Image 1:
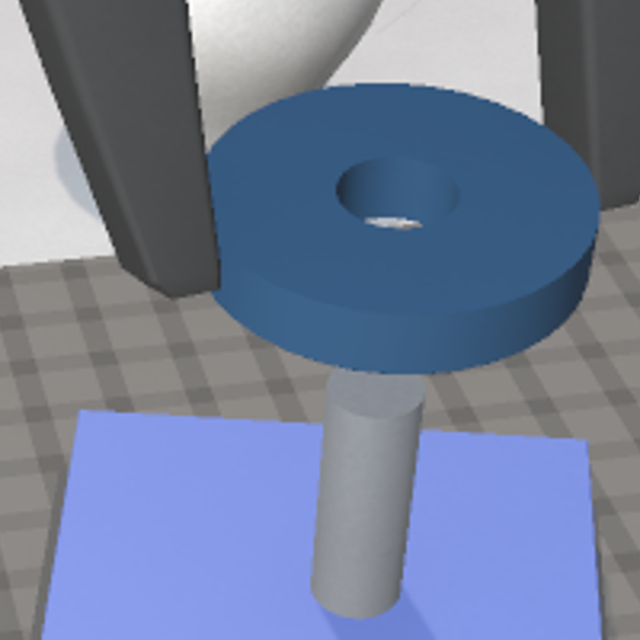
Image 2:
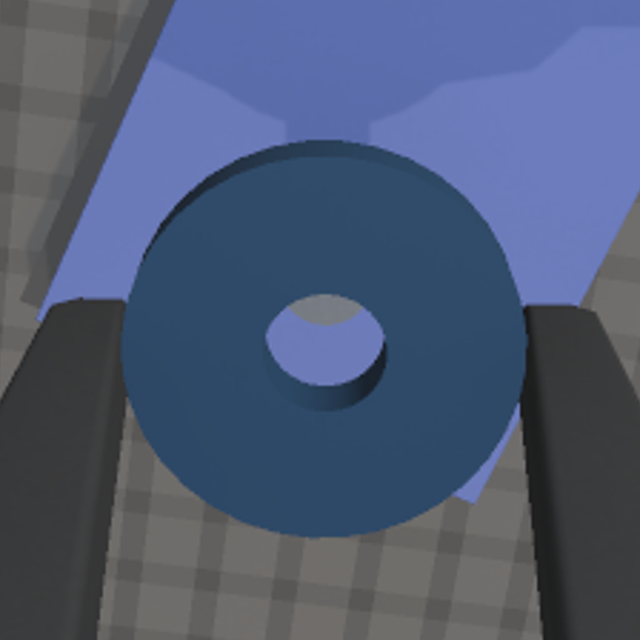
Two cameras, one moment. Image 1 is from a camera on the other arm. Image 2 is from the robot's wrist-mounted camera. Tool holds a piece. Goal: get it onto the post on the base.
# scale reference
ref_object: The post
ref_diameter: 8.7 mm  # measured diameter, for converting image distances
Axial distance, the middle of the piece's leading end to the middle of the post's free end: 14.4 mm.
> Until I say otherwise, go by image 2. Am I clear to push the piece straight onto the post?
Yes. It's lined up and straight, so slide it straight on.
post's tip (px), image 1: (376, 386)
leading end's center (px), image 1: (391, 253)
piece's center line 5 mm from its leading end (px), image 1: (396, 202)
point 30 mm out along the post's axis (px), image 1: (406, 88)
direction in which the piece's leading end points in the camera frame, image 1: [0.00, 0.69, 0.72]
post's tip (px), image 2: (326, 280)
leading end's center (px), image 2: (325, 329)
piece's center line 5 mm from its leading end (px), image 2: (325, 349)
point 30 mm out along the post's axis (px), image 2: (326, 397)
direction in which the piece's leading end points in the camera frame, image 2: [-0.05, -0.30, 0.95]
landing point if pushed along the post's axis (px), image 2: (325, 279)
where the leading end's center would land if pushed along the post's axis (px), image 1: (377, 387)
